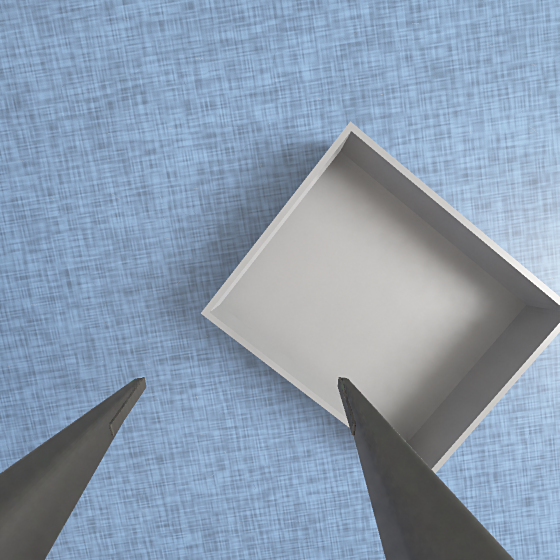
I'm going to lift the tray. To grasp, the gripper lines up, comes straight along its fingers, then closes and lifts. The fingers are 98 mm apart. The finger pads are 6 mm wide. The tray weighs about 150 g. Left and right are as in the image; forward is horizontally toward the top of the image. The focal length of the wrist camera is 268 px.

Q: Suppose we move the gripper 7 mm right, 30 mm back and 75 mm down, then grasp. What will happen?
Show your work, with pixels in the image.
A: Open fingertips: (202, 376) and (325, 376)
Their height above the table: -6 mm
Way in: a finger hits the tray at (339, 420).
Answer: A finger hits the tray on the way in.

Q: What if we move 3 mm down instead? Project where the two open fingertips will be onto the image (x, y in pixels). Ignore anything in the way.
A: (148, 379) and (336, 378)

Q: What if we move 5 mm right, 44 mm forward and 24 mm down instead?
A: (171, 290) and (338, 290)

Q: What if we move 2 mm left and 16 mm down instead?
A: (156, 369) and (328, 369)

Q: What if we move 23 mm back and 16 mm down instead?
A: (161, 407) and (331, 406)
